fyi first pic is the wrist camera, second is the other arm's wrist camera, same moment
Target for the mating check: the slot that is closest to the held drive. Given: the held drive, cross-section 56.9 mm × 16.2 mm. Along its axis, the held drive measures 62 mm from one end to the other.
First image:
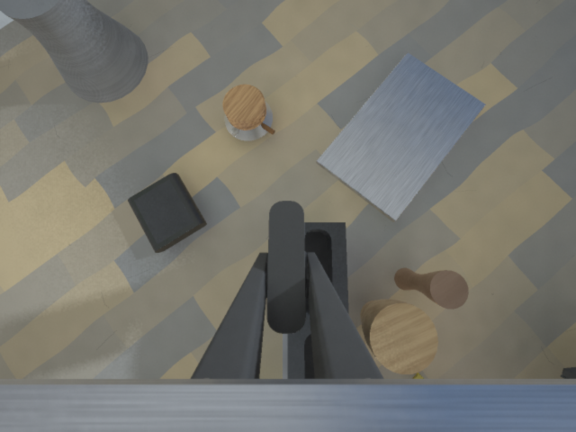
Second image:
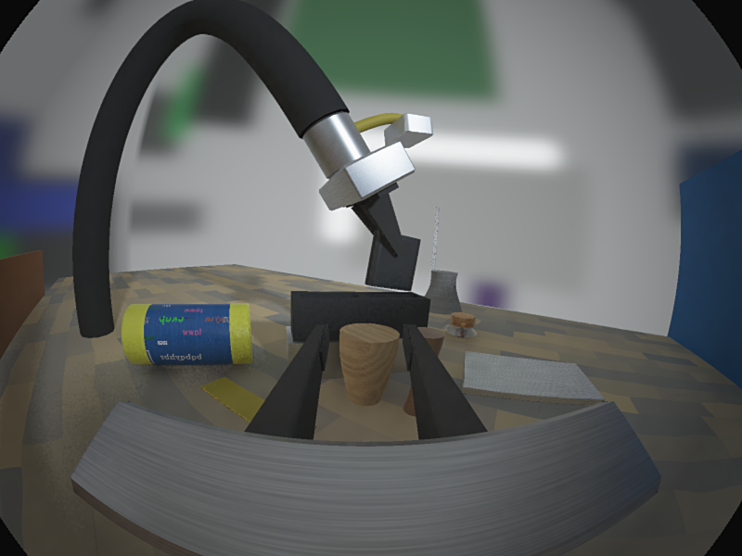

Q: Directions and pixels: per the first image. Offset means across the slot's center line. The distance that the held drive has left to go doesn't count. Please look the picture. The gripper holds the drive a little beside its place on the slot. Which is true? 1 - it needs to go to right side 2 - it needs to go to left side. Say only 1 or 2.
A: 1
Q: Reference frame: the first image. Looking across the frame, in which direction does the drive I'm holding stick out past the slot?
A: To the left.
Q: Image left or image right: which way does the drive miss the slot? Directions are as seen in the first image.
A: Image left
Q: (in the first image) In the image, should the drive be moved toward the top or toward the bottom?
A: Bottom
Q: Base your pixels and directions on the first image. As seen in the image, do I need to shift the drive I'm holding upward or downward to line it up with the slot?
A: downward
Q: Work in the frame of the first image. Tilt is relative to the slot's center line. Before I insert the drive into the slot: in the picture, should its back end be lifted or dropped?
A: Dropped
